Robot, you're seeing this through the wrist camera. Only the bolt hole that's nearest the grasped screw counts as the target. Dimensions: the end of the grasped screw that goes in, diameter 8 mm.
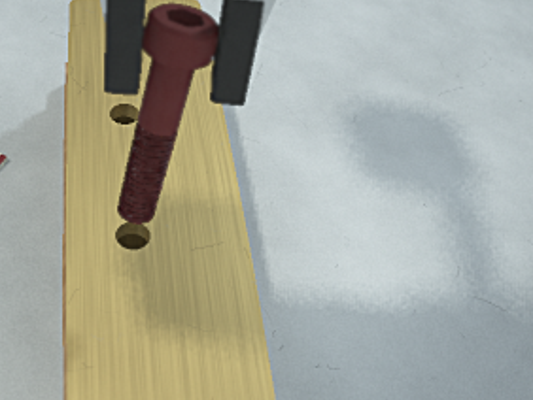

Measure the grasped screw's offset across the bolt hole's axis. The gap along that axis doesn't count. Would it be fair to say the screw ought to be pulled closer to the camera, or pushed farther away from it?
pushed
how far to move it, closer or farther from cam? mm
farther, 11 mm
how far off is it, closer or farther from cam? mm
closer, 11 mm
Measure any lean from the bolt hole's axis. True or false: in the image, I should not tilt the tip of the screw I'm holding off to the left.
True
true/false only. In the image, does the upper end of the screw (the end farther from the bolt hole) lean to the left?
false
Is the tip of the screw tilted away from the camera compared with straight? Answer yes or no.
no
